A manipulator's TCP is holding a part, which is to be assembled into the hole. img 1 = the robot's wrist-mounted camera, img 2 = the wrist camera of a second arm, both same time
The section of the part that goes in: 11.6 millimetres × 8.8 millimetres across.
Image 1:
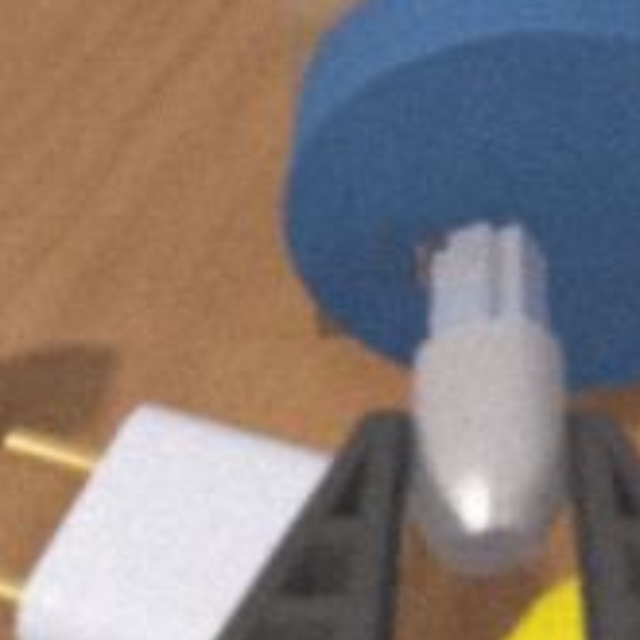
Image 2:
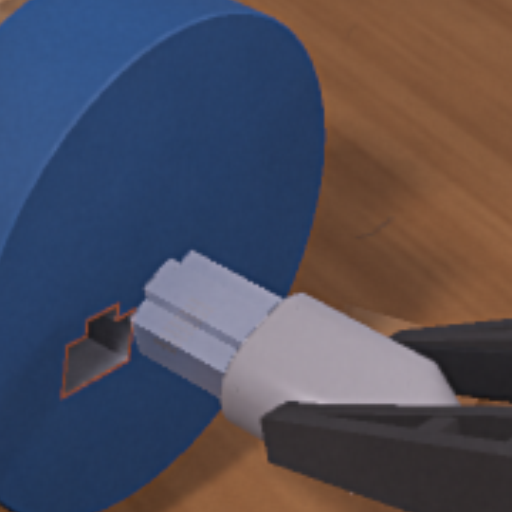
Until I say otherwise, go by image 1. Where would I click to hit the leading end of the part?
(488, 254)

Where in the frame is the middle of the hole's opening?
(467, 265)

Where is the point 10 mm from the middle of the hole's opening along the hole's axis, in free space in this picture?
(467, 326)

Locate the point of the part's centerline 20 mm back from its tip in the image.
(488, 392)

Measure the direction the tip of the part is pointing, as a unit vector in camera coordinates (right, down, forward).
[0.00, -0.62, 0.79]

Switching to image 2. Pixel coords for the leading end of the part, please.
(164, 300)

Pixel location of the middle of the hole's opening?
(98, 353)

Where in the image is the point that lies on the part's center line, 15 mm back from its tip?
(264, 356)

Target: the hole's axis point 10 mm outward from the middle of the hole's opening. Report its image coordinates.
(161, 388)

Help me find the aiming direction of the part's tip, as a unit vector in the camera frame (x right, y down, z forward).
[-0.72, -0.49, 0.48]

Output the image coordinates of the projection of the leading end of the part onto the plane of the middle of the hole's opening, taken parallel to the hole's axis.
(120, 277)

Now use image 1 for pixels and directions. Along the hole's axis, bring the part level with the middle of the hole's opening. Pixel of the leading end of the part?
(488, 213)

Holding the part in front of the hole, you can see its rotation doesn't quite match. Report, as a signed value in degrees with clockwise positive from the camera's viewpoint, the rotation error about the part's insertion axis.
-27 degrees

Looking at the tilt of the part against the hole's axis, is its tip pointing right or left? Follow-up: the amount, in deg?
0 deg

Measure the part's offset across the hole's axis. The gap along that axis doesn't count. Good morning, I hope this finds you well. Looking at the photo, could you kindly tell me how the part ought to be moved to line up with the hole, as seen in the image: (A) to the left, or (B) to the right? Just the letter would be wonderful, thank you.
A

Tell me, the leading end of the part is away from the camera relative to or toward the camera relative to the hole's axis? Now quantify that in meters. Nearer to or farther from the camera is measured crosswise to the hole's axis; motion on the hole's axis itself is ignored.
0.0096 m toward

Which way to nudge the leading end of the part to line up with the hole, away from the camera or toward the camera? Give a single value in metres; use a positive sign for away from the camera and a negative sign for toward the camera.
0.0096

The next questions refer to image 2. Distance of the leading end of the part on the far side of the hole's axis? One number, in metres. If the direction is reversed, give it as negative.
-0.0038
